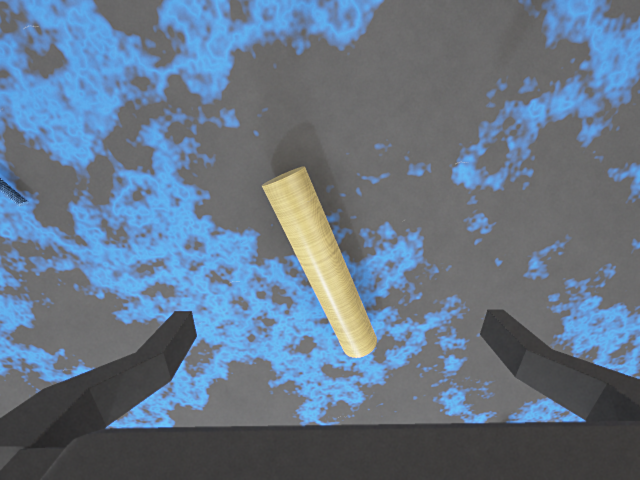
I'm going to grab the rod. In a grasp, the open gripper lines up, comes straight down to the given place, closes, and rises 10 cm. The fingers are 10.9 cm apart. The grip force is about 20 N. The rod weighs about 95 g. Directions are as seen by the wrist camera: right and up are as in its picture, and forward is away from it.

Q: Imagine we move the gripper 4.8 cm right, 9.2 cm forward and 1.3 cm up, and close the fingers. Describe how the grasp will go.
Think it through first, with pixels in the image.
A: Open fingertips: (321, 264) and (469, 264)
Their height above the table: 1.6 cm
Way in: a finger hits the rod at (321, 269).
Answer: A finger hits the rod on the way in.

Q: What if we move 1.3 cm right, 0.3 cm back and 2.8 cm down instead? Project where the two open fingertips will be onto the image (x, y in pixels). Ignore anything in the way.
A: (227, 404) and (523, 400)

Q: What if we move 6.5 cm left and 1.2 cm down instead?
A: (20, 355) and (313, 352)

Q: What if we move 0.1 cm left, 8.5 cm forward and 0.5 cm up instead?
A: (252, 277) and (406, 277)

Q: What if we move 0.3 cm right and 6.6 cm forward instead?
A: (251, 290) and (423, 289)

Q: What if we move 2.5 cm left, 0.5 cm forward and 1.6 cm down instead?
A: (135, 360) and (412, 358)

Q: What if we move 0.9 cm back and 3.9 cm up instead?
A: (182, 216) and (499, 217)

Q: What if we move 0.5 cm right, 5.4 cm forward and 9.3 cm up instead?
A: (248, 133) and (435, 135)
